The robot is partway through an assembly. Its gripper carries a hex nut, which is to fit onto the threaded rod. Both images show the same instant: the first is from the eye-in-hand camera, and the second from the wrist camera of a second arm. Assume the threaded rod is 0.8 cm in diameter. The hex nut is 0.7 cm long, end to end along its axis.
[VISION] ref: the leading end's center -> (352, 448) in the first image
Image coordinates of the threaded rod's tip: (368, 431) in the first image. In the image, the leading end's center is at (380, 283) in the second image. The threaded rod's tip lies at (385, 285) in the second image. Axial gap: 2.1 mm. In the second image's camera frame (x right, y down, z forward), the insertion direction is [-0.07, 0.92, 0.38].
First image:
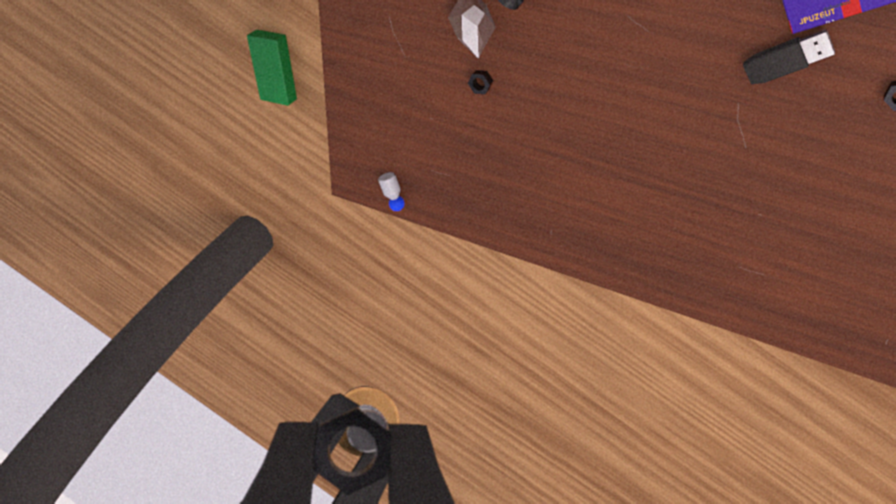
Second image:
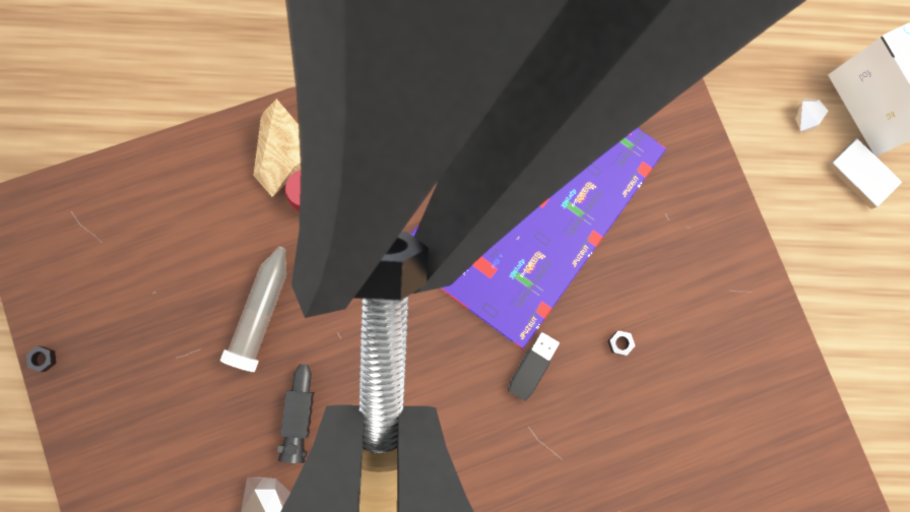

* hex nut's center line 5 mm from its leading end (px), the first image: (352, 450)
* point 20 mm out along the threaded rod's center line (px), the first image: (370, 439)
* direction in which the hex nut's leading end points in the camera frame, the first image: [-0.12, 0.18, 0.98]
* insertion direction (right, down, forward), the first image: [-0.12, 0.18, 0.98]
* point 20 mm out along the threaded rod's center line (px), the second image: (389, 170)
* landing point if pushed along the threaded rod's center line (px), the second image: (380, 295)
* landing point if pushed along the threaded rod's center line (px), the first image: (352, 447)
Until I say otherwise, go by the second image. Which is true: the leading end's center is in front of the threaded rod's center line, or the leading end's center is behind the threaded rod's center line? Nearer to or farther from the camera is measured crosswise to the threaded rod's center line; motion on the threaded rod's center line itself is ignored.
in front
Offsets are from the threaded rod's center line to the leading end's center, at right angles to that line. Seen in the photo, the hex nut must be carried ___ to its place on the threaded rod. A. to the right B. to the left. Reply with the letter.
A
